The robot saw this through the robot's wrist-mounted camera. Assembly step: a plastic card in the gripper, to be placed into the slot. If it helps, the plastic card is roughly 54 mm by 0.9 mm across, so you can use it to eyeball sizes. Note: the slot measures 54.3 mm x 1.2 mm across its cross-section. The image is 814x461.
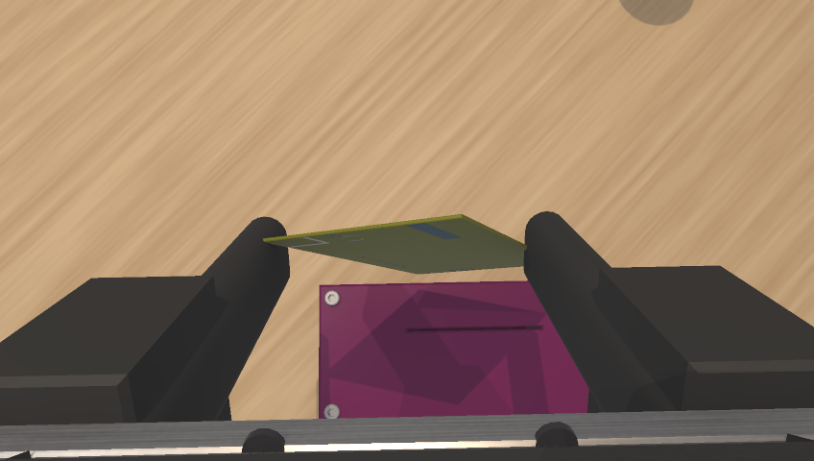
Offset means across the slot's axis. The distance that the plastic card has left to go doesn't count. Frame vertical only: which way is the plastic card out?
Toward the top

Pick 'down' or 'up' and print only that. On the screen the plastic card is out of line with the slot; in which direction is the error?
up

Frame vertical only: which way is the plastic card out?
Toward the top

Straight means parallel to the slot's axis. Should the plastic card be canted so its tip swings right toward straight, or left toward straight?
Left

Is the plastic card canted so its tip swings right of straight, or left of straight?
Right

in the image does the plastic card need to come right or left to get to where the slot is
left

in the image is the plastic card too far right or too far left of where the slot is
too far right

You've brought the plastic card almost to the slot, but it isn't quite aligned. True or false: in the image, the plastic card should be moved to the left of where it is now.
True
